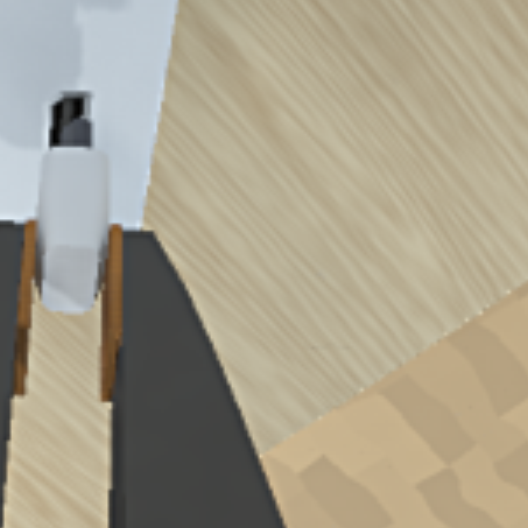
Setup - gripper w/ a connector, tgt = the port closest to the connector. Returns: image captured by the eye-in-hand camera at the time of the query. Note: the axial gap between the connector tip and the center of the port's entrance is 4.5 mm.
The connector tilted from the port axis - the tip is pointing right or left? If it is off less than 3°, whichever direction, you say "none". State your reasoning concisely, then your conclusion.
Tip at (74, 154)
20 mm back along its center line: (71, 241)
If it were straight, that would be at (71, 255)
The difference has a component of 0.7 px left
At about 6.96 px/mm, that's 0.7 / 6.96 = 0.1 mm
Its rear end leans asin(0.1 / 20) = 0° that way
Answer: none
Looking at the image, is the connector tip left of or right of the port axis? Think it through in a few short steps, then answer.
Tip at (74, 154), port at (65, 128)
Gap along the axis ≈ 4.5 mm
Pushed straight in, it lands at (75, 133)
Its miss has a component of 10.1 px right
Scale that way ≈ 6.35 px/mm
Offset = 10.1 / 6.35 = 1.6 mm
Answer: right
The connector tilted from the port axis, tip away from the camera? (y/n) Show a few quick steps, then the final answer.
If it were straight, the connector would be seen about 47° from end-on
It's seen about 39° from end-on
Its rear end leans 47 - 39 = 8° towards the camera, so its tip points away from the camera
Answer: yes
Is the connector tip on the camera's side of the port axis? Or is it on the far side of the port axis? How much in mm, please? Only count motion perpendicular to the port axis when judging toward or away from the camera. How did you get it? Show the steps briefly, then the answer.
Tip at (74, 154), port at (65, 128)
Gap along the axis ≈ 4.5 mm
Pushed straight in, it lands at (75, 133)
Its miss has a component of 4.3 px away from the camera
Scale that way ≈ 4.38 px/mm
Offset = 4.3 / 4.38 = 1.0 mm
Answer: 1.0 mm to the far side
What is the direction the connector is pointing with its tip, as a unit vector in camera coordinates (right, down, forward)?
[0.06, -0.69, 0.72]
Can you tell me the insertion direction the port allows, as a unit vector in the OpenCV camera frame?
[0.05, -0.80, 0.60]
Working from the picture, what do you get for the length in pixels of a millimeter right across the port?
6.4
